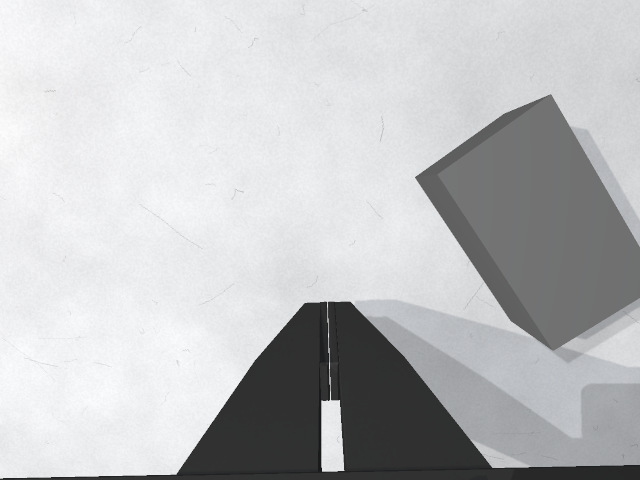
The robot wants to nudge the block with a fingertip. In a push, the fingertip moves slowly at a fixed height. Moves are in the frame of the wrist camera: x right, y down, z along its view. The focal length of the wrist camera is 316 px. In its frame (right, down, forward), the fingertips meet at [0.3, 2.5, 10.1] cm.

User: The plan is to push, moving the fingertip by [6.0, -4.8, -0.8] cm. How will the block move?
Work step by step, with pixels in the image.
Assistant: The push goes from [327, 316] to [533, 161].
In the image, it goes mostly right.
The center of mass is at [527, 226]. Projected to the push's height, it's at [531, 227].
The push's line passes above the center of mass.
Pushing right, above the center of mass, turns it clockwise.
Answer: It slides, and turns clockwise by about 50° (seen from above).
